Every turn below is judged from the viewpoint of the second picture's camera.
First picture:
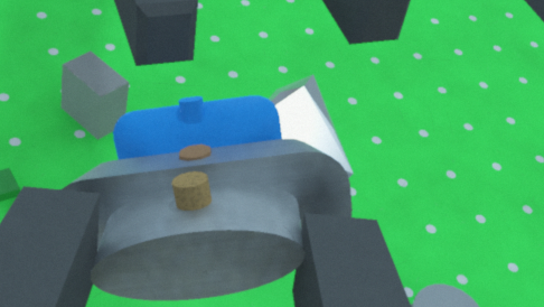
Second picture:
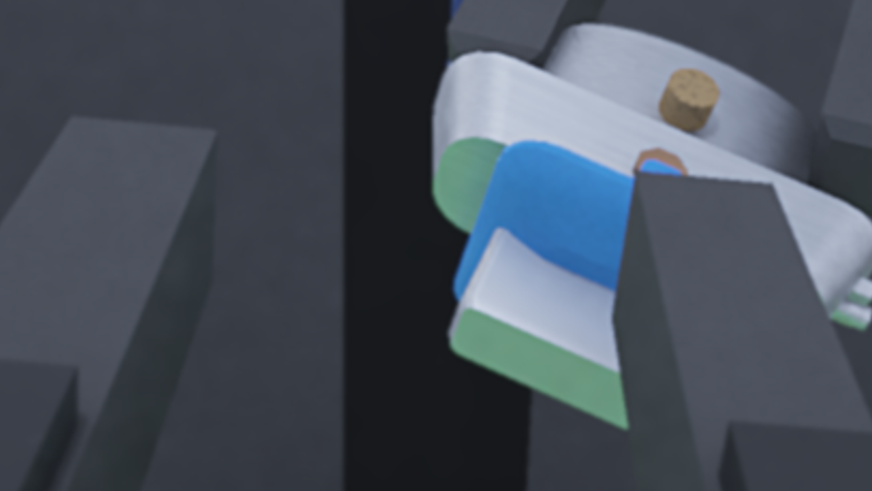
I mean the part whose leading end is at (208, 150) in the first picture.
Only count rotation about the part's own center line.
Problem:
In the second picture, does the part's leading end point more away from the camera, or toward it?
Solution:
Toward
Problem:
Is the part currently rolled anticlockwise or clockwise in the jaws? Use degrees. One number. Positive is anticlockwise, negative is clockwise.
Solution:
-14.2
